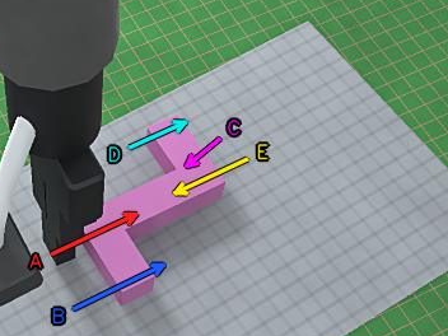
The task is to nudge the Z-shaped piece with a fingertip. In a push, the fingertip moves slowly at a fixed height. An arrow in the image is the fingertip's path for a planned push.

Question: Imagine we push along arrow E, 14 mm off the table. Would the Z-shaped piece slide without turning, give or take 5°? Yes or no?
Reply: Yes
